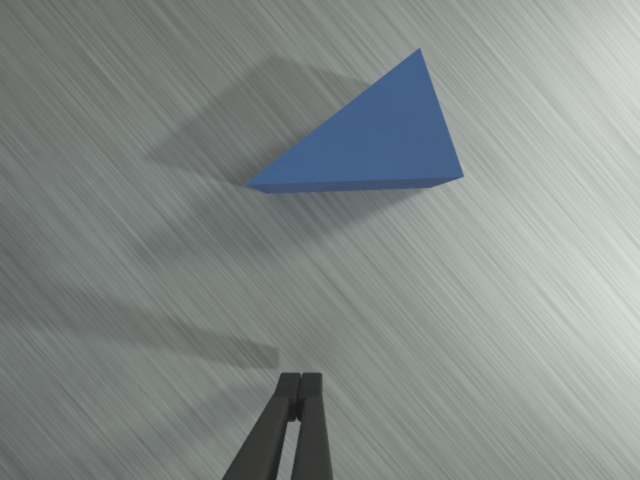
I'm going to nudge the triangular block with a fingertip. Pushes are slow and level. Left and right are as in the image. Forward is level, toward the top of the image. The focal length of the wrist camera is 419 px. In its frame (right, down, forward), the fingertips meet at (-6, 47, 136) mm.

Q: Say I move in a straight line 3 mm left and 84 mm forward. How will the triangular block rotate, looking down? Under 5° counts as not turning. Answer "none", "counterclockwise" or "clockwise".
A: clockwise
